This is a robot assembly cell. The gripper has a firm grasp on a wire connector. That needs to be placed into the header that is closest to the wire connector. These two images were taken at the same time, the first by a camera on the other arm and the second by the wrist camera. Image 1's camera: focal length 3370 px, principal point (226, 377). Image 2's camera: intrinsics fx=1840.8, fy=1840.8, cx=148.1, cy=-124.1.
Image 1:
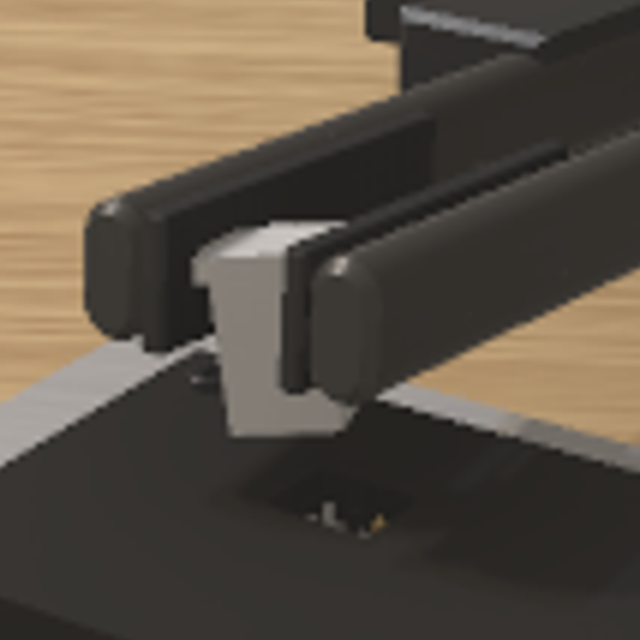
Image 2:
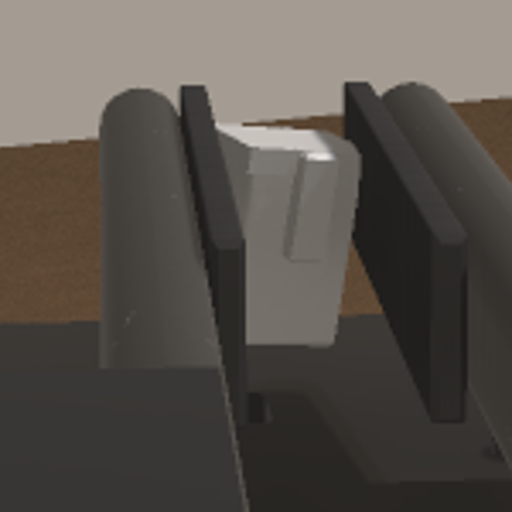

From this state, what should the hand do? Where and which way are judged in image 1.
Tilt the wire connector's upper end 6.7° to the right and 7.4° nearer to the camera, pivoting on its leading end. Twist it 23.3° clockwise, as seen from its upper end. Shift the wire connector 0.0037 m to the right and 0.0027 m nearer to the camera. Then slide it straight in.
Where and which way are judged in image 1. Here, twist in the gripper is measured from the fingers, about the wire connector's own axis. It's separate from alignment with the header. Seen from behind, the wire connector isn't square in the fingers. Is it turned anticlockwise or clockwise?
anticlockwise
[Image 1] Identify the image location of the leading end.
(296, 420)
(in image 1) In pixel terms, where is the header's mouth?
(342, 501)
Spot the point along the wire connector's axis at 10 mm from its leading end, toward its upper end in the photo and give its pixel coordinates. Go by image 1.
(279, 304)
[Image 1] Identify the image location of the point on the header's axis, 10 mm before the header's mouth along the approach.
(341, 391)
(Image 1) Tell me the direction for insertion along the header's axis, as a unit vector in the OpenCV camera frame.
[0.02, 0.90, 0.43]
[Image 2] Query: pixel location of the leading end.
(260, 330)
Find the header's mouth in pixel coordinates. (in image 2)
(203, 408)
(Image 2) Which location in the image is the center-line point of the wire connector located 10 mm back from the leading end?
(280, 206)
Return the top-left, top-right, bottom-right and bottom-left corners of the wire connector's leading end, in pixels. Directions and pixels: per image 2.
(184, 313), (290, 316), (337, 347), (227, 345)
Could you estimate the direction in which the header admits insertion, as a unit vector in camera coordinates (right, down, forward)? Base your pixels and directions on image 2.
[0.02, 1.00, 0.01]
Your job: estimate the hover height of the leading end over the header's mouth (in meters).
0.0061 m
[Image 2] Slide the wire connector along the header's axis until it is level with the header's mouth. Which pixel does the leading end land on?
(261, 407)
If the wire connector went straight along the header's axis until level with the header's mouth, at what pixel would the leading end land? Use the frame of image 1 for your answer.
(297, 487)
